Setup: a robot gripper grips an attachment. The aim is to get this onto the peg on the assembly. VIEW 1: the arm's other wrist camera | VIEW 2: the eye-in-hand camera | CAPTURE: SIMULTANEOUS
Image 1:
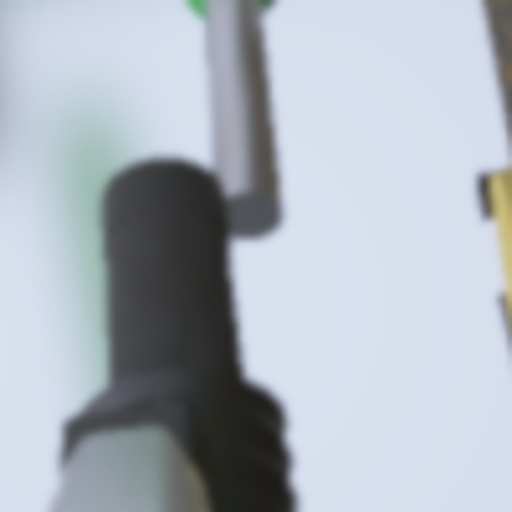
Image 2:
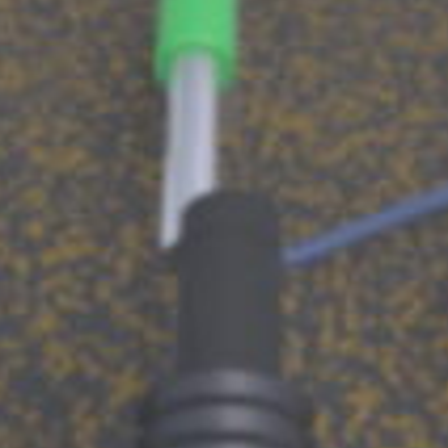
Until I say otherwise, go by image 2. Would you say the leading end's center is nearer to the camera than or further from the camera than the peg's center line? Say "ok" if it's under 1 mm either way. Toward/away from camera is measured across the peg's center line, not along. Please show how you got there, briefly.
Image 2: leading end at (231, 222), peg at (188, 259)
Image 1: leading end at (163, 200), peg at (248, 216)
Let g be the gap along the axis, d the offset away from image 2's camera, and s the offset to the right in image 2
s ≈ 7.6 mm
In image 2 it looks -6.7 mm out along the axis: 0.73 g + 0.68 d - 0.02 s = -6.7
In image 1 it looks -12.1 mm across the axis (right is positive): 0.99 d - 0.13 s = -12.1
Solving: g = 1.5 mm, d = -11.2 mm
Answer: nearer
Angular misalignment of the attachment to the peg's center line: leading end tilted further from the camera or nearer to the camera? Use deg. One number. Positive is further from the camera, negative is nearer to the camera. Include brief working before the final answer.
If it were straight, the attachment would be seen about 45° from end-on
It's seen about 48° from end-on
Its back end leans 48 - 45 = 3° further from the camera, so its leading end points nearer to the camera
Answer: -3
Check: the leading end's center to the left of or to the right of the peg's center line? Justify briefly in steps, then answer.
Leading end at (231, 222), peg at (188, 259)
Gap along the axis ≈ 1.5 mm
Pushed straight on, it lands at (231, 216)
Its miss has a component of 42.4 px to the right
Scale that way ≈ 5.59 px/mm
Offset = 42.4 / 5.59 = 7.6 mm
Answer: right
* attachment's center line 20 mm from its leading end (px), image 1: (171, 306)
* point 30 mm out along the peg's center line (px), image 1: (260, 378)
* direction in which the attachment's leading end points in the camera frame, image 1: [-0.06, -0.76, 0.64]
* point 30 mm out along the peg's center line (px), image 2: (184, 392)
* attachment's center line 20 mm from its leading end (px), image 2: (229, 313)
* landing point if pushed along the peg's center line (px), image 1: (163, 193)
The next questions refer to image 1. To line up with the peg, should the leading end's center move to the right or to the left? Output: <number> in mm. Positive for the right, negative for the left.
12.4
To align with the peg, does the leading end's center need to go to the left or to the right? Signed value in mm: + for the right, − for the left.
12.4
